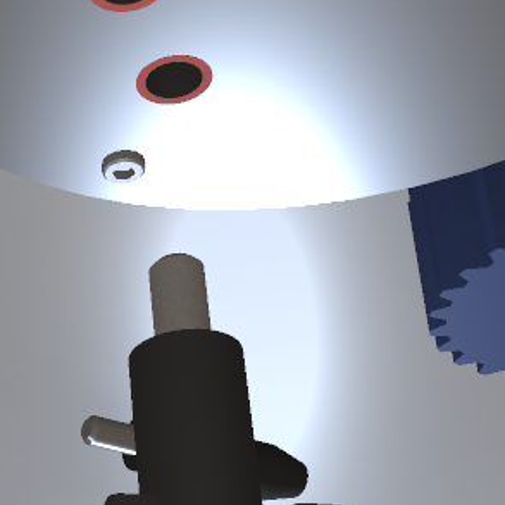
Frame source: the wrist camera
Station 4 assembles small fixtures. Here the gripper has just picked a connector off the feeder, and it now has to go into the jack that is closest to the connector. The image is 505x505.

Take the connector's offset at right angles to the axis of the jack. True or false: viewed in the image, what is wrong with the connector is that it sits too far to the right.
False

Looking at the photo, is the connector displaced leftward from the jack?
Yes

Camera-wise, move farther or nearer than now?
Farther

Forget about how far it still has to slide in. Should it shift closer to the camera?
No
